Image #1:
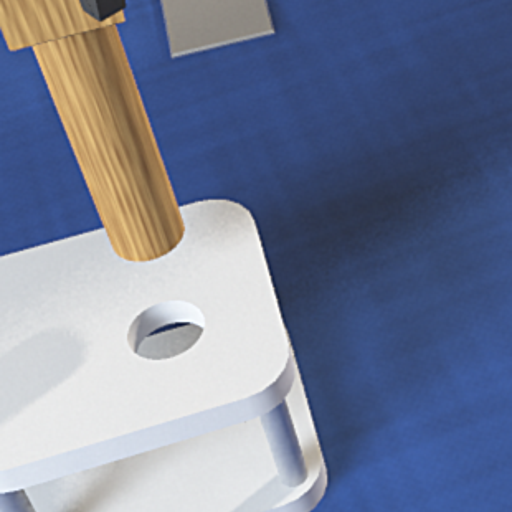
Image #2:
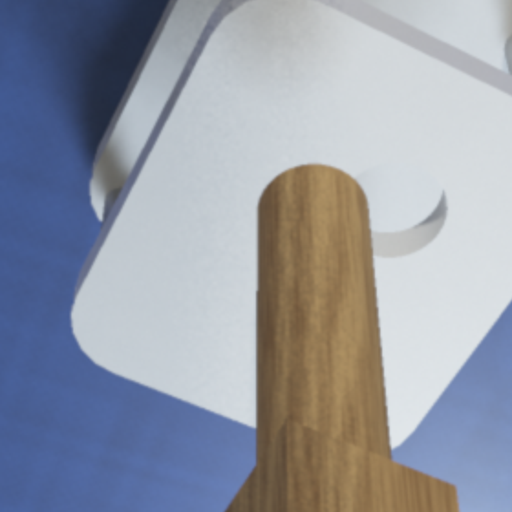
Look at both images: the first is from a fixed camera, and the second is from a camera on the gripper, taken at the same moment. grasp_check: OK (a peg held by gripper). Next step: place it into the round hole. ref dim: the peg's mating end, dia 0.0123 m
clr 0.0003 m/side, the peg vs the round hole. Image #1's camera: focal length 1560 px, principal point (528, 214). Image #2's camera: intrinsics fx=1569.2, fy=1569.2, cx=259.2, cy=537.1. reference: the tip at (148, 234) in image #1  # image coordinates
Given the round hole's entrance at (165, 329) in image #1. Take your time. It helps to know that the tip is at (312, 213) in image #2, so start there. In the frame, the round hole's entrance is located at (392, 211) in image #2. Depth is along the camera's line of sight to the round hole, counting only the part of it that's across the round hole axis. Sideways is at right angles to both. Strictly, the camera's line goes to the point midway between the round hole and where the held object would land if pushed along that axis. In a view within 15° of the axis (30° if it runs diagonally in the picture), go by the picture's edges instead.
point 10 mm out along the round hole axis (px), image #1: (150, 289)
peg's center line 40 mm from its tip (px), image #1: (79, 48)
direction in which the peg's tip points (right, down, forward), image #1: [0.09, 0.70, 0.71]
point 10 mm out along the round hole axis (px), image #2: (397, 259)
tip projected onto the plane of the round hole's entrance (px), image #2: (310, 161)
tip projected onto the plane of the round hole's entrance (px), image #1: (164, 279)
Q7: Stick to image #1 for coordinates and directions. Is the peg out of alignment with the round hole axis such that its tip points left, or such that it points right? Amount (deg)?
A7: 0°
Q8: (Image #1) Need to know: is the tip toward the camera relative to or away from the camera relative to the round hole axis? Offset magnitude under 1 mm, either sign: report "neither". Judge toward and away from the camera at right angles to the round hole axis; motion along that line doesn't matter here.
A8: away
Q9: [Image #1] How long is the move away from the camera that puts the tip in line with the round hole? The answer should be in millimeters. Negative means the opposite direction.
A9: -11.5
